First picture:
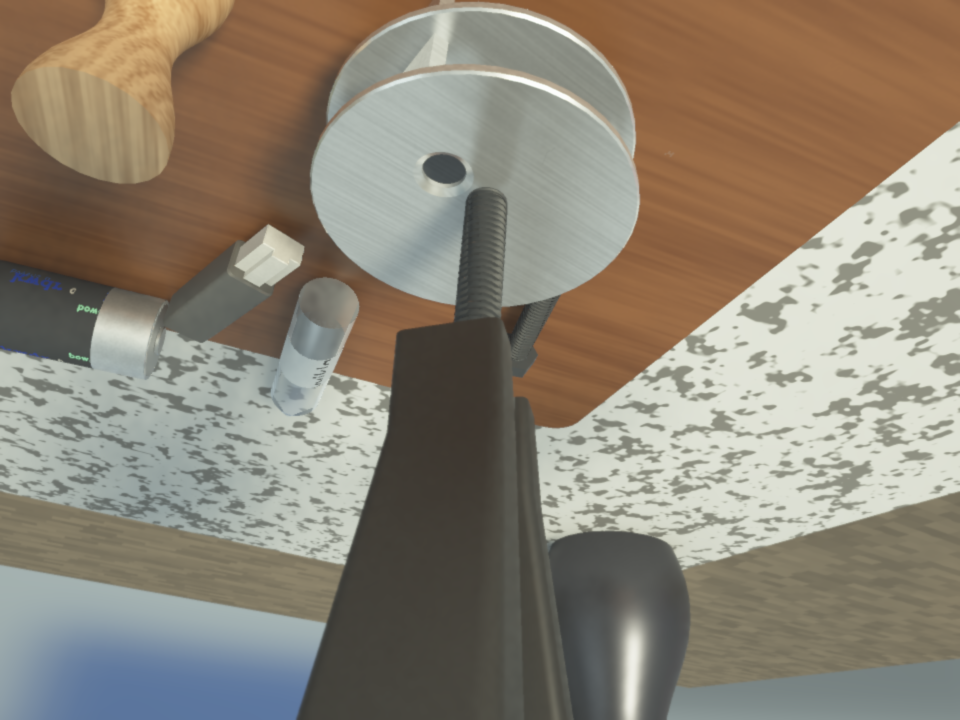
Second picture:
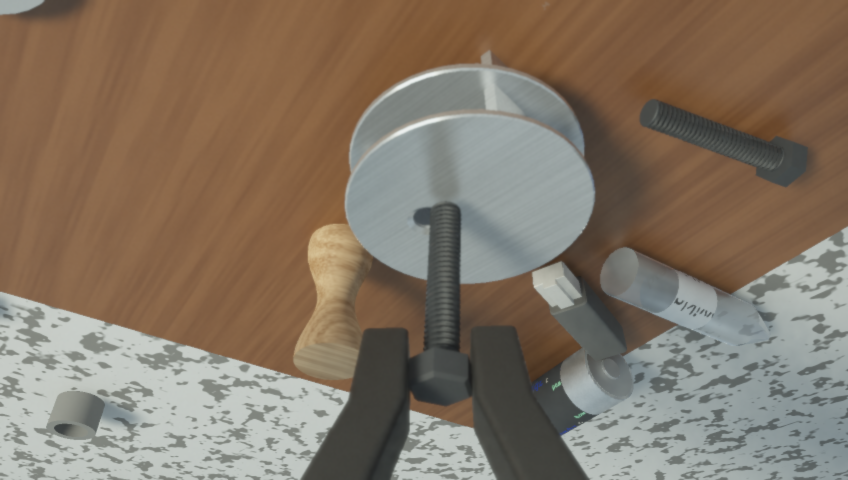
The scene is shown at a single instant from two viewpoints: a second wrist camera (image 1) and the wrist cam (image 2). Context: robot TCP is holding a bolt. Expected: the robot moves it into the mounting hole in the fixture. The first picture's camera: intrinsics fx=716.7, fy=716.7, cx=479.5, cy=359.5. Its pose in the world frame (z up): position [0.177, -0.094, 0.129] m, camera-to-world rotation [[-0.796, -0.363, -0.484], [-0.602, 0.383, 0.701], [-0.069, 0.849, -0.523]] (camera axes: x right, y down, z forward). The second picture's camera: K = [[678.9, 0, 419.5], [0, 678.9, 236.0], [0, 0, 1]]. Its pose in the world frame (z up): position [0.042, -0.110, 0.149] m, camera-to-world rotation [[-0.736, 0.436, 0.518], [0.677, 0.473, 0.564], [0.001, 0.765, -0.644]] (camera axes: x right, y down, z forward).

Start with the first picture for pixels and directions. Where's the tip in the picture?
(486, 201)
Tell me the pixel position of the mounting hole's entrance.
(443, 175)
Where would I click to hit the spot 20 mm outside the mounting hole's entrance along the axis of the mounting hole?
(432, 258)
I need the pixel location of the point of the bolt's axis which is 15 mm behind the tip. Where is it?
(482, 261)
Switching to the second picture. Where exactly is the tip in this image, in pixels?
(445, 211)
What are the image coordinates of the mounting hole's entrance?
(428, 221)
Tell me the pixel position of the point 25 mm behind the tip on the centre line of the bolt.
(443, 291)
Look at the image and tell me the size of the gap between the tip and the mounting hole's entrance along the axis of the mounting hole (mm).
3.4
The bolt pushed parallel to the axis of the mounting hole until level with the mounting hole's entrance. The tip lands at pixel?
(445, 201)
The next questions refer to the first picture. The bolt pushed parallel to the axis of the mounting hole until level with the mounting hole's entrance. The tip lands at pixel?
(488, 188)
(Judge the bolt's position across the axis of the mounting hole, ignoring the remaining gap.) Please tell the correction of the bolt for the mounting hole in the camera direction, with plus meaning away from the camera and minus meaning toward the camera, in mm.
-1.9 mm
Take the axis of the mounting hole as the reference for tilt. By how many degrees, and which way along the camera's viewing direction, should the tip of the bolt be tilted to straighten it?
3° toward the camera
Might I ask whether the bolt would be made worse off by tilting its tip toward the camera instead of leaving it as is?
No
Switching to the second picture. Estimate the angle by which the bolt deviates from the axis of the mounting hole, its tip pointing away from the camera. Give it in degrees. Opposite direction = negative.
1
